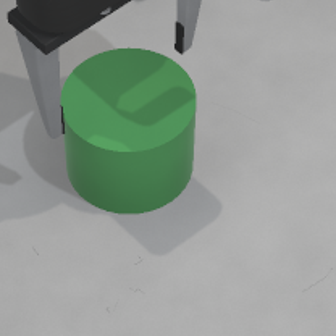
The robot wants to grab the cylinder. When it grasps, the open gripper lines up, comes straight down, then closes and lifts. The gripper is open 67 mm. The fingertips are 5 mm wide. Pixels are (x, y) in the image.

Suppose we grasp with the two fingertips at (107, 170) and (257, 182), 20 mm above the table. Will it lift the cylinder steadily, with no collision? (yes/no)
no
